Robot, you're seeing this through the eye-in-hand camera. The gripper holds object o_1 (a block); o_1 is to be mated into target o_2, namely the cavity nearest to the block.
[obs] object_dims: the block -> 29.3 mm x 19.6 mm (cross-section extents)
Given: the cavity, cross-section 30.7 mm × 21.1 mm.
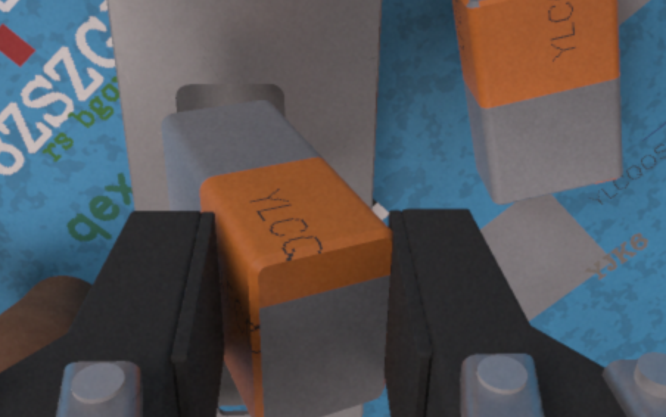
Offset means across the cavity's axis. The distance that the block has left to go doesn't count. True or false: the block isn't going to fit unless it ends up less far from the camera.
False
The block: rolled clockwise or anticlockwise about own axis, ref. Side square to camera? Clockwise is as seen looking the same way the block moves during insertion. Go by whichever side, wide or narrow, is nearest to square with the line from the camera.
Clockwise
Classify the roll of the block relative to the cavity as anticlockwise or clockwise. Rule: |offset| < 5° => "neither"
neither
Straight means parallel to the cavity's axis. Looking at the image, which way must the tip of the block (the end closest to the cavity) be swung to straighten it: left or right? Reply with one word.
right
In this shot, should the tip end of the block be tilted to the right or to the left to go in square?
It should be tilted to the right.
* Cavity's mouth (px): x=233, y=155
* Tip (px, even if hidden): x=222, y=180
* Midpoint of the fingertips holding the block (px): x=302, y=282
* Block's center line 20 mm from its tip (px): x=259, y=237
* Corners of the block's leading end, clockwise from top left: x=164, y=117, x=267, y=101, x=271, y=235, x=179, y=255
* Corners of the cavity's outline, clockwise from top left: x=174, y=84, x=284, y=83, x=286, y=218, x=187, y=220
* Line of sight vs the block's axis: 31.9°
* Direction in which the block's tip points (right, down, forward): [-0.42, -0.46, 0.78]
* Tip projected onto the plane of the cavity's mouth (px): x=227, y=133
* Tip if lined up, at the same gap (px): x=228, y=204
